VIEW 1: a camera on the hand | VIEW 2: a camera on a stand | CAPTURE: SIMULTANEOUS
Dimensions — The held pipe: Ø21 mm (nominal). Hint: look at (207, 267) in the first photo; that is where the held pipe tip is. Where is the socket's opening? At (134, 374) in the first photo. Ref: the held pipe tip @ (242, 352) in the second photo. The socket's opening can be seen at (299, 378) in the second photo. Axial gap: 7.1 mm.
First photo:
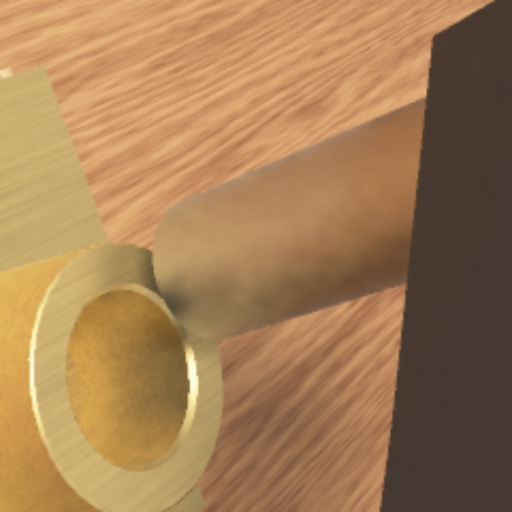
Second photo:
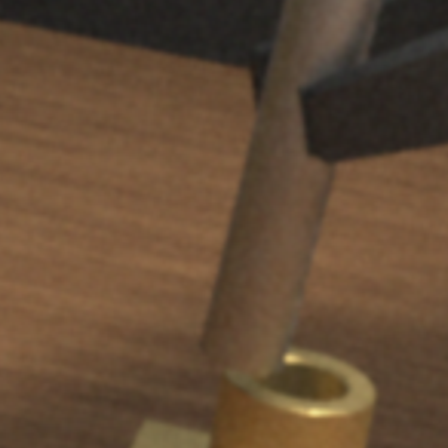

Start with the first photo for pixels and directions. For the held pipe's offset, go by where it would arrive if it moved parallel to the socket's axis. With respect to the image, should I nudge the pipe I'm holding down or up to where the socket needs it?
down
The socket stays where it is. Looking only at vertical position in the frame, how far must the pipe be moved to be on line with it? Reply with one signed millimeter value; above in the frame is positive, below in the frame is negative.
-12.5 mm
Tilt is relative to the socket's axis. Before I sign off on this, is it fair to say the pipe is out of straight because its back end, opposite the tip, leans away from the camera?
No
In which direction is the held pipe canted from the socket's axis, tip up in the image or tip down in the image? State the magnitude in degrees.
Down, 4 degrees
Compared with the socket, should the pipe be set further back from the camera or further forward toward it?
Further forward
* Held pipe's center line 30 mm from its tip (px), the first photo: (356, 213)
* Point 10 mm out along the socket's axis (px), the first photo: (185, 365)
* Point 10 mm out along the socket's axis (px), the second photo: (307, 339)
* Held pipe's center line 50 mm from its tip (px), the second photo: (291, 161)
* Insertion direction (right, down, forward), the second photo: [-0.18, 0.97, 0.16]
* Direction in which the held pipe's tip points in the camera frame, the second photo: [-0.23, 0.94, 0.25]
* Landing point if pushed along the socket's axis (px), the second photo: (237, 380)
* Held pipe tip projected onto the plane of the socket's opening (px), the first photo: (173, 276)
